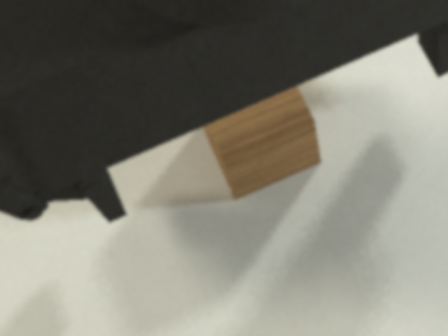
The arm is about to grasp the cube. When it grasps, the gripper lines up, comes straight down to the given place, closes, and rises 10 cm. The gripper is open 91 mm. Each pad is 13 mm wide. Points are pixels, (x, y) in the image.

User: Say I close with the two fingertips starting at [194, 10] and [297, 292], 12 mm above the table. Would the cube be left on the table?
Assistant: No.
